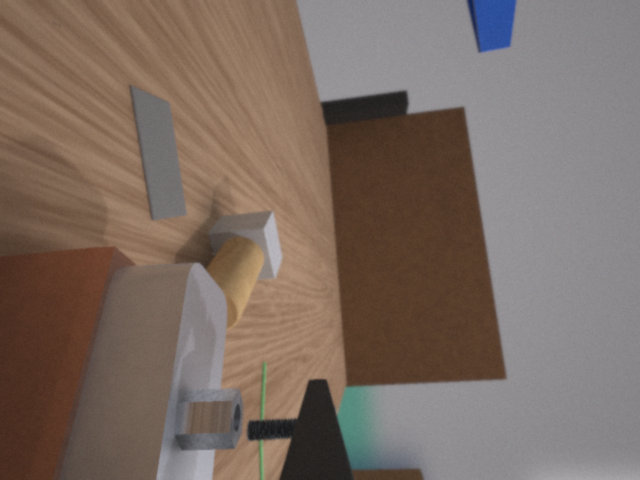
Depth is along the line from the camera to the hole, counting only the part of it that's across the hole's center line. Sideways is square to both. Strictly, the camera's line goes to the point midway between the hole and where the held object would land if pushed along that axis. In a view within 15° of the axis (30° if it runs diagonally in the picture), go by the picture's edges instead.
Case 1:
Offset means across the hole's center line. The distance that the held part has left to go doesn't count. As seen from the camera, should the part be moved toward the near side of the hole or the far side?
near

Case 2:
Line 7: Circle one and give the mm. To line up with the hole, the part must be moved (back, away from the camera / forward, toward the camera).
Forward, toward the camera, 4.3 mm

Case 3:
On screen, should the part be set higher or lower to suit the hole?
higher

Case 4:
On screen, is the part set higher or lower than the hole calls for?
lower

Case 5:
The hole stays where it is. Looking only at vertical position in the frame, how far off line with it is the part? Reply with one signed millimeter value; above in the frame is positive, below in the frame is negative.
-2.9 mm
